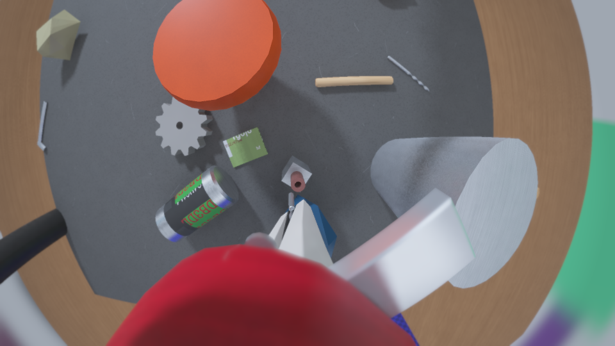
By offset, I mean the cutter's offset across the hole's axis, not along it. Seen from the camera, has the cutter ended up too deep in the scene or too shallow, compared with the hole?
Too deep

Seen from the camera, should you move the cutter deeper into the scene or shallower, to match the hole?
Shallower

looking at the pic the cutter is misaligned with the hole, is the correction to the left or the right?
to the right

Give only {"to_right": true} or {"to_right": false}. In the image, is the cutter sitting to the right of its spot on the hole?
{"to_right": false}

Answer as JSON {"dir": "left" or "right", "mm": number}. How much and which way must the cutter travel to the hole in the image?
{"dir": "right", "mm": 5.1}
